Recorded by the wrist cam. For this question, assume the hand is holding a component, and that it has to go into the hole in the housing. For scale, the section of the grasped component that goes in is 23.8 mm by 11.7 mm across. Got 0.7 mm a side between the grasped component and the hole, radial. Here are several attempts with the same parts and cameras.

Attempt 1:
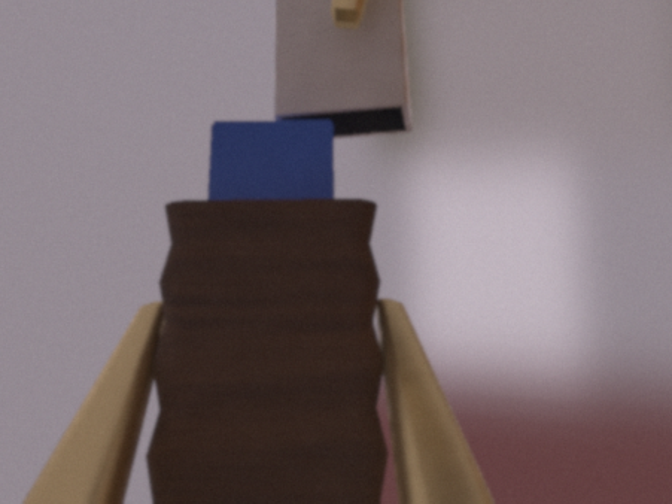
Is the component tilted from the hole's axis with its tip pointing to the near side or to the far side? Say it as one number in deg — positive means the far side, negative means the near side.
0
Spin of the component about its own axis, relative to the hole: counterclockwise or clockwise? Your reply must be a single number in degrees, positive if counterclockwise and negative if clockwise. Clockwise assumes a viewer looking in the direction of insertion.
-11
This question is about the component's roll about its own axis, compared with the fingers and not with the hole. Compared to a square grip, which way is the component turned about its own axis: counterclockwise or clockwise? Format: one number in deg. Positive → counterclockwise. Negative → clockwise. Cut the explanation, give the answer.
0
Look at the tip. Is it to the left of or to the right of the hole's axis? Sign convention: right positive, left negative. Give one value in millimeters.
-15
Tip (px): x=274, y=131
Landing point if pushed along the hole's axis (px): x=274, y=115
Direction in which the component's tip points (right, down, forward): [-0.01, -0.92, 0.39]

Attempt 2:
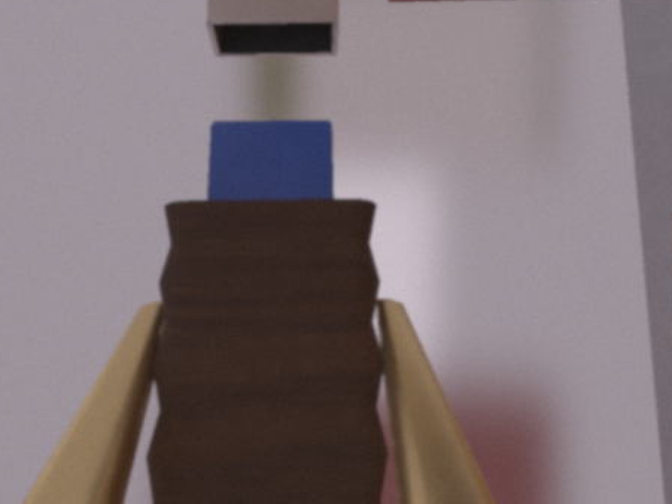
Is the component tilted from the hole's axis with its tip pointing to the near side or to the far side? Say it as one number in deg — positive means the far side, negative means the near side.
0
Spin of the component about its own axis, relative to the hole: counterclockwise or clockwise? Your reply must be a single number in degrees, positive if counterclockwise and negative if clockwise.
0
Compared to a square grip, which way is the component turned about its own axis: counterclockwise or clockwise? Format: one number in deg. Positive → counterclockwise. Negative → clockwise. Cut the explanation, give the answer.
0
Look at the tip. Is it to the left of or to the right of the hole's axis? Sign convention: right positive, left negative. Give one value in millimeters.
0
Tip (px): x=273, y=131
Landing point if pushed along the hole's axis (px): x=274, y=38
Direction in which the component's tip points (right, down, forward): [-0.01, -0.92, 0.39]

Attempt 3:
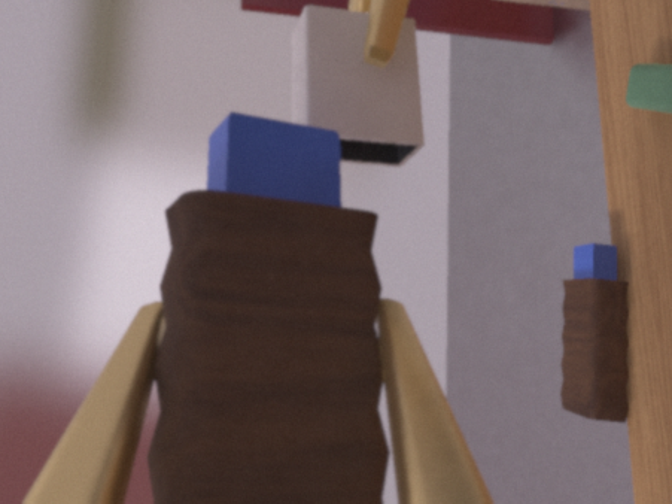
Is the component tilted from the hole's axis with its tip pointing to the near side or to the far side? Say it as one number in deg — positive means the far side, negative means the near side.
0
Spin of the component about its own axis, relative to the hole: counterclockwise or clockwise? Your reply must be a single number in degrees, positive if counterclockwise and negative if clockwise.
-11
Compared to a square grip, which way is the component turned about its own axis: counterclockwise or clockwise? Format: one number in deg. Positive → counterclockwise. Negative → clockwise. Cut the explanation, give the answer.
-26
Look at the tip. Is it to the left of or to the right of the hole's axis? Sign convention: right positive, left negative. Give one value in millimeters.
-18
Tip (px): x=274, y=131
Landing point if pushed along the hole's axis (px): x=274, y=118
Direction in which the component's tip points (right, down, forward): [-0.01, -0.92, 0.39]

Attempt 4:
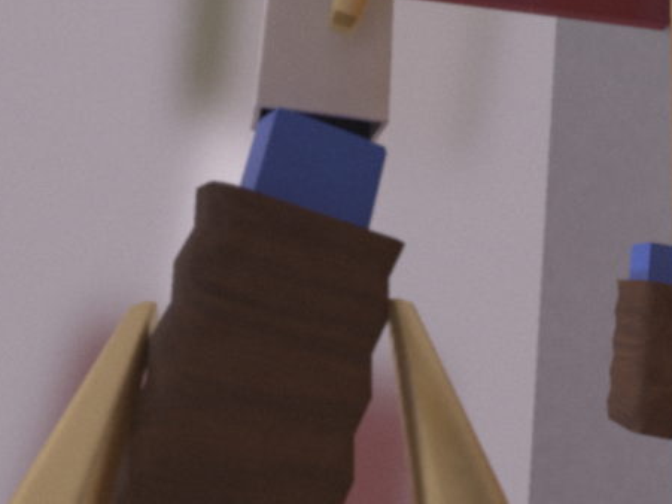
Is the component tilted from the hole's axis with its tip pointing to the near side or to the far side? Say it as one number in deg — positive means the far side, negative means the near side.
-4
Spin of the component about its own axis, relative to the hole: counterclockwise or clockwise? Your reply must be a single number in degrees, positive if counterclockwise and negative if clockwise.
-15
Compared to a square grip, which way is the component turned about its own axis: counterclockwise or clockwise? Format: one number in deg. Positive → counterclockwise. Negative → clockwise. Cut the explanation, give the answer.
-23
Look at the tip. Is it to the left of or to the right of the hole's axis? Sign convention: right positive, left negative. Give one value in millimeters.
1
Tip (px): x=323, y=132
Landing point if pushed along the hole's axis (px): x=324, y=112
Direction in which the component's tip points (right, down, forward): [0.25, -0.92, 0.29]

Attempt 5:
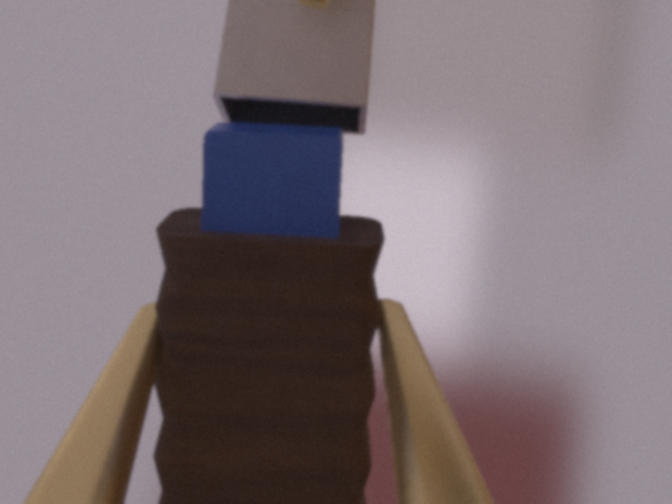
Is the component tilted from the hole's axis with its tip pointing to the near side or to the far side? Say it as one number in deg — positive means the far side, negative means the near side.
-28
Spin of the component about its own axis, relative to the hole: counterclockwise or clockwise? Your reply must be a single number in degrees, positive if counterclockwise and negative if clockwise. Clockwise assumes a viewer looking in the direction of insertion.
-2
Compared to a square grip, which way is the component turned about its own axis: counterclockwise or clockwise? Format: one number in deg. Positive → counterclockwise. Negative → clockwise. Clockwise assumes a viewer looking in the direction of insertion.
3
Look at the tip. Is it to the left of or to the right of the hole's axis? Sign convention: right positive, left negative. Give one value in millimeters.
-2
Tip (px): x=276, y=128
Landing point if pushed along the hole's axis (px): x=279, y=104
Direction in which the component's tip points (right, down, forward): [0.04, -0.99, -0.14]
